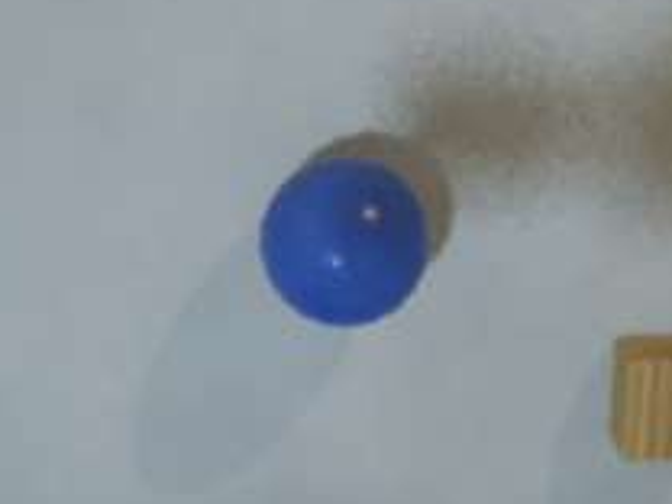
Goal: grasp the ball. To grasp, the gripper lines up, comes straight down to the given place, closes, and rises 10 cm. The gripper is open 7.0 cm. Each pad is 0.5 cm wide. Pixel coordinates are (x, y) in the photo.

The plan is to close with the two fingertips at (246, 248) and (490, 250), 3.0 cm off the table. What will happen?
It's held firmly, and lifts cleanly.
